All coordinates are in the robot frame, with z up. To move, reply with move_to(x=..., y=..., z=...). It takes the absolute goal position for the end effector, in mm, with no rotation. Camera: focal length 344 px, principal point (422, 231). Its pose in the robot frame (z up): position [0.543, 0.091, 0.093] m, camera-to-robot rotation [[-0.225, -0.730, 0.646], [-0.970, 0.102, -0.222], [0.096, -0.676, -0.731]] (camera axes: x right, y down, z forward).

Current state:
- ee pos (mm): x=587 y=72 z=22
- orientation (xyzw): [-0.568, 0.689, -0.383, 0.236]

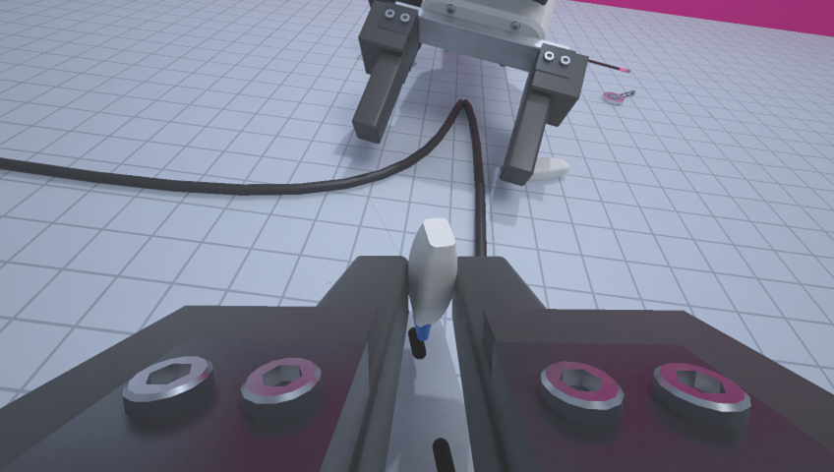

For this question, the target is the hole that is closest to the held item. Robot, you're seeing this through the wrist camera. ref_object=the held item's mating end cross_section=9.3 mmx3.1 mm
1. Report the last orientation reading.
[-0.568, 0.689, -0.383, 0.236]
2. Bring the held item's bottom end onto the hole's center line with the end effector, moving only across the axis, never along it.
move_to(x=587, y=72, z=22)
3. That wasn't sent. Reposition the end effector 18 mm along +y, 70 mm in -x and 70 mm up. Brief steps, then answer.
Now at x=587 y=72 z=22
Move by x=-70 y=18 z=70
x: 587 - 70 = 517
y: 72 + 18 = 90
z: 22 + 70 = 92
So: move_to(x=517, y=90, z=92)
